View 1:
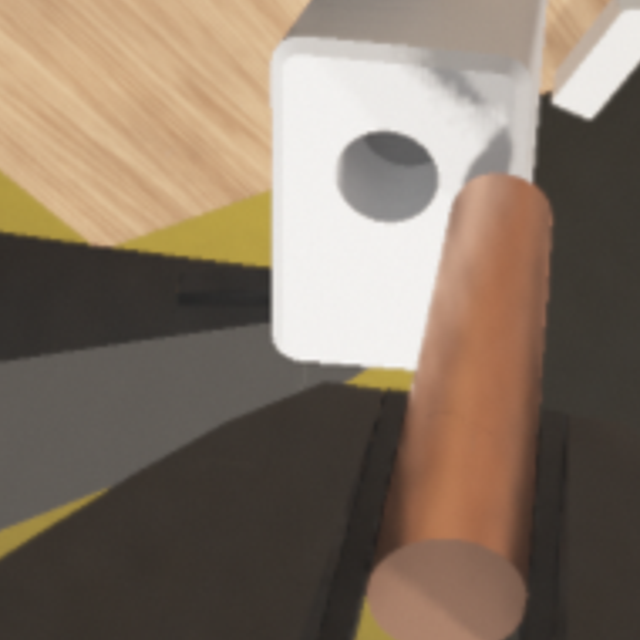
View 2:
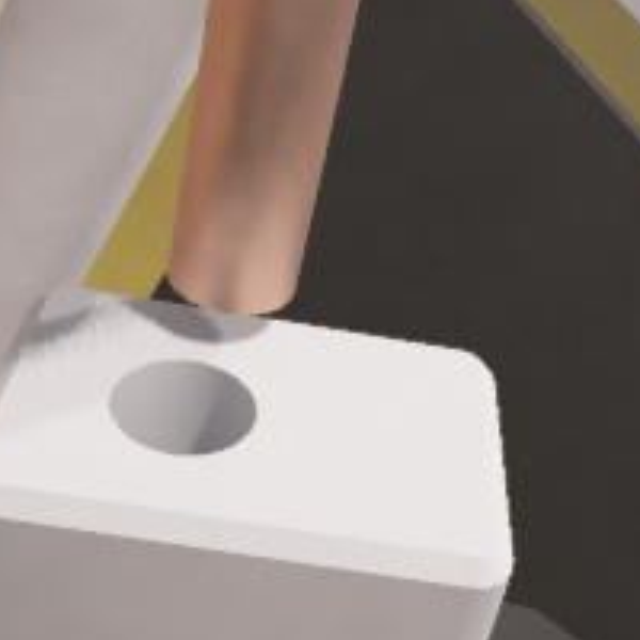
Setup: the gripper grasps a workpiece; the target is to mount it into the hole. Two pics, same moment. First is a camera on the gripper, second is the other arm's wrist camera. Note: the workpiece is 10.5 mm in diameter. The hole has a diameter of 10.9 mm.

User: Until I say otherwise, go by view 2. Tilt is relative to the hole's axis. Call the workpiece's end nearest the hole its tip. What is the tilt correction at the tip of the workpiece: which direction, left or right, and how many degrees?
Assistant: Right, 1.9°
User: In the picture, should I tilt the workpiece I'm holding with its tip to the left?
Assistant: No
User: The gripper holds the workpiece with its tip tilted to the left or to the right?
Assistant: The tip is tilted to the left.
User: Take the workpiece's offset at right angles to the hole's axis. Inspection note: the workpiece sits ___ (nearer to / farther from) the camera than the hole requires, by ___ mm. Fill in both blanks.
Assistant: Farther from, 12 mm
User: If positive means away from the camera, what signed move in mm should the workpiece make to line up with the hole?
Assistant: -12 mm
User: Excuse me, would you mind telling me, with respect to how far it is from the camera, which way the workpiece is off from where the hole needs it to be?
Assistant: Too far from the camera
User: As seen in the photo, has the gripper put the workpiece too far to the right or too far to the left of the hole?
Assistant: It has put it too far to the right.
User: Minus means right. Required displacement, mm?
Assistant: 2 mm
